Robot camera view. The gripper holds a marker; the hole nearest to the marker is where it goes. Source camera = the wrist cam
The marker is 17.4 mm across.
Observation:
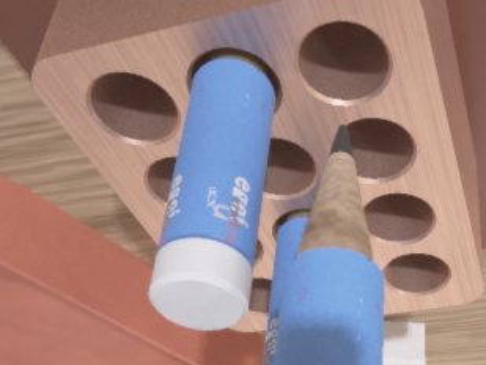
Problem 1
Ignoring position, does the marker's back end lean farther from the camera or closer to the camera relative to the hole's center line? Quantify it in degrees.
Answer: 0°
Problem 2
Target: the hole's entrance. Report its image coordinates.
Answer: (343, 65)
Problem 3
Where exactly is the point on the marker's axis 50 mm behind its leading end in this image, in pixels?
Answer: (329, 347)
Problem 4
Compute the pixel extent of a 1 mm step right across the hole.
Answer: 4.9
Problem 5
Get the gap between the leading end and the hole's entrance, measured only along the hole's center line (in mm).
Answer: 17.5 mm
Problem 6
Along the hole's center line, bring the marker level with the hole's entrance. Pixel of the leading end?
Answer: (346, 68)
